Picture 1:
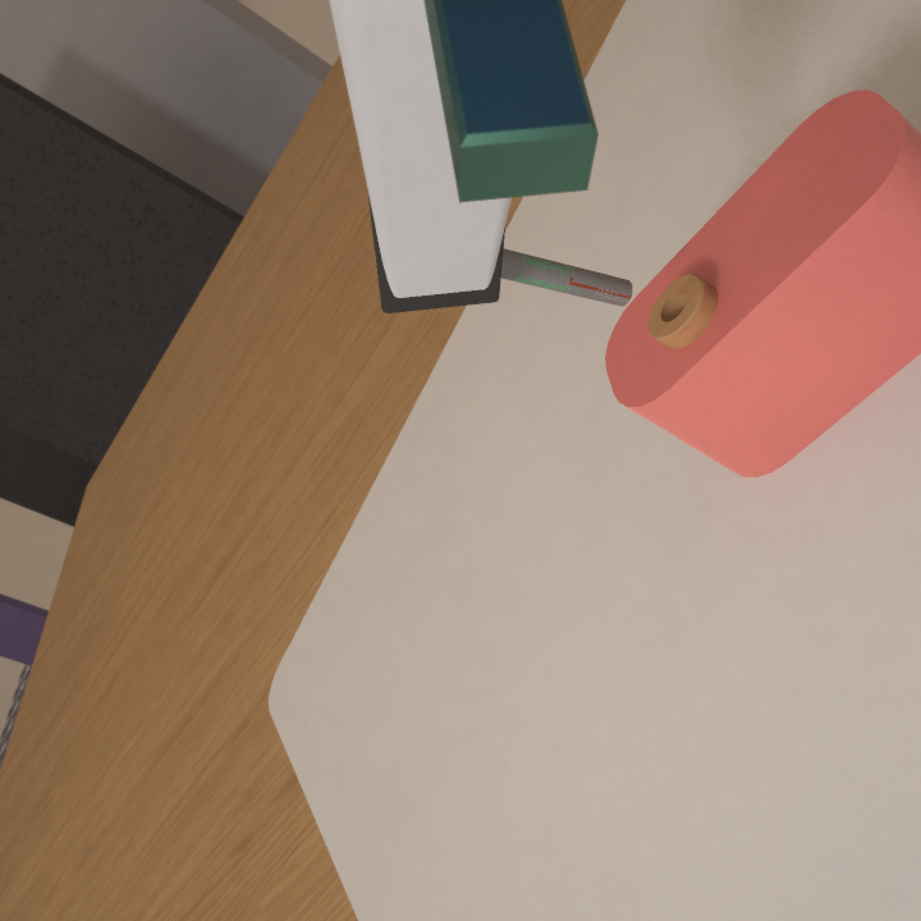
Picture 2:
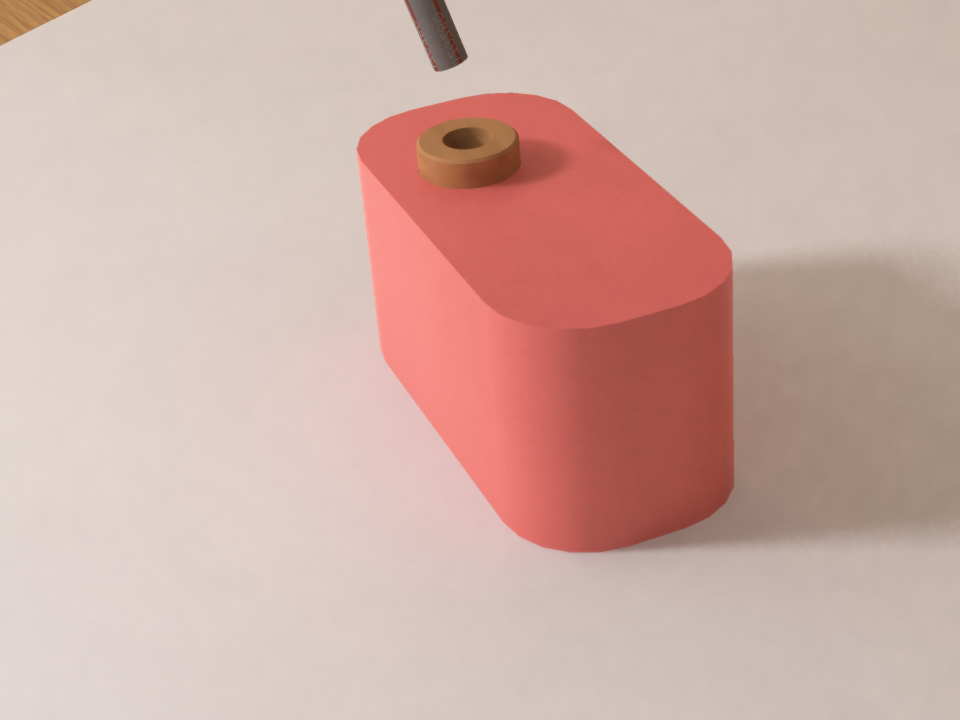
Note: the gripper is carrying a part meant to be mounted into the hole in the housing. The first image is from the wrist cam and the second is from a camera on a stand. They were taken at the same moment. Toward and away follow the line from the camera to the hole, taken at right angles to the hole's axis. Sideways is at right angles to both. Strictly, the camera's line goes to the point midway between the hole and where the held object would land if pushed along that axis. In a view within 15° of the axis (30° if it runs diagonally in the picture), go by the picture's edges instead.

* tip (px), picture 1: [624, 293]
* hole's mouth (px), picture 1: [674, 305]
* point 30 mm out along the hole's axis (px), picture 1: [552, 221]
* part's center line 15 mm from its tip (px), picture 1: [557, 276]
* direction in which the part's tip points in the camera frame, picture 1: [0.87, 0.10, 0.48]
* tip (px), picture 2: [450, 63]
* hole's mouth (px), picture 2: [467, 138]
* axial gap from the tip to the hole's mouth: 9.9 mm
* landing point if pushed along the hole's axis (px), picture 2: [456, 129]
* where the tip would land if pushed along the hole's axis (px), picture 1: [661, 318]

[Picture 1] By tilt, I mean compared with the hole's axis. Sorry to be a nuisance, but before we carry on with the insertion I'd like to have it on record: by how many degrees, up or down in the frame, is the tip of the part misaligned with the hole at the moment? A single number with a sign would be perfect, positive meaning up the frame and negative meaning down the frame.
+16°

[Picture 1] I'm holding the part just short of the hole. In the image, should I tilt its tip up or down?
Down

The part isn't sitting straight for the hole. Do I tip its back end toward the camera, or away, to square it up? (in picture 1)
Away

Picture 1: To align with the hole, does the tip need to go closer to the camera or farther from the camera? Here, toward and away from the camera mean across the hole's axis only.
closer
